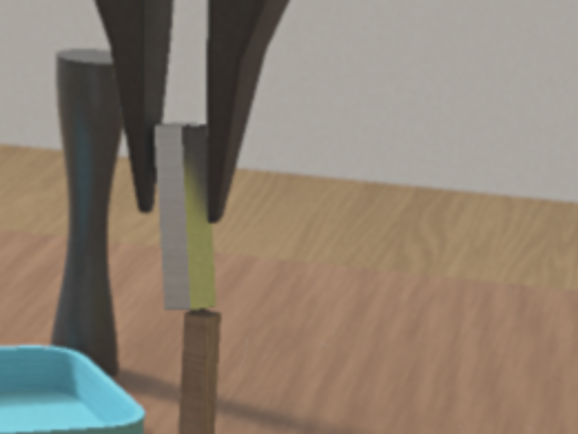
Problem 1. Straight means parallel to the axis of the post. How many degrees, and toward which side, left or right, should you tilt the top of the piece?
5.8 degrees, right

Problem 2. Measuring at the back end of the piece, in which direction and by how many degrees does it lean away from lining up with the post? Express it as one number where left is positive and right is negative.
+5.8°

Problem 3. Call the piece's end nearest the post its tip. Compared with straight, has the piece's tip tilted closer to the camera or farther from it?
Closer to the camera.

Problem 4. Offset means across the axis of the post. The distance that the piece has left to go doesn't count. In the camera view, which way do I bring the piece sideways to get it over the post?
To the right
